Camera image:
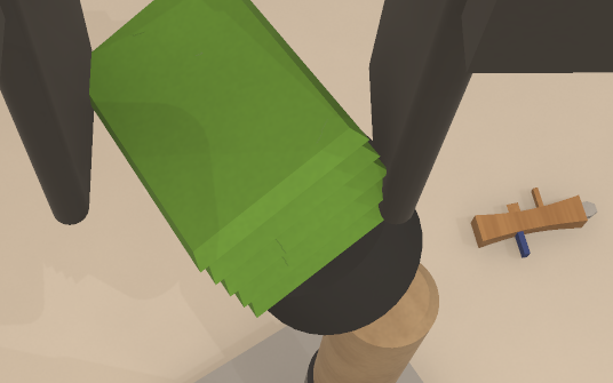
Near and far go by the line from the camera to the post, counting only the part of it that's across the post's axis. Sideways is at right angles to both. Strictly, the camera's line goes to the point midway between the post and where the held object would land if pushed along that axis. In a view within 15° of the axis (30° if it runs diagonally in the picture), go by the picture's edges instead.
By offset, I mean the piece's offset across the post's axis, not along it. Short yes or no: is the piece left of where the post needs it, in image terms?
Yes
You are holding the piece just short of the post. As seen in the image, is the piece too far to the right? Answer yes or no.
No
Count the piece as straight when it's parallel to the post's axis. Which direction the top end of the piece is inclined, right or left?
It is inclined to the left.
